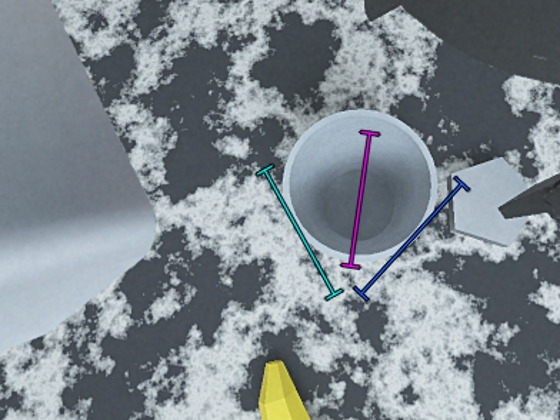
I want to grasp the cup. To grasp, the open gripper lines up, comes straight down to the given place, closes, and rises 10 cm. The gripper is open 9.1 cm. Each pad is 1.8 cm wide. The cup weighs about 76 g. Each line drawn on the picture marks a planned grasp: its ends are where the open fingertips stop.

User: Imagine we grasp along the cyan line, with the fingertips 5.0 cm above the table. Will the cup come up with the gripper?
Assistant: No
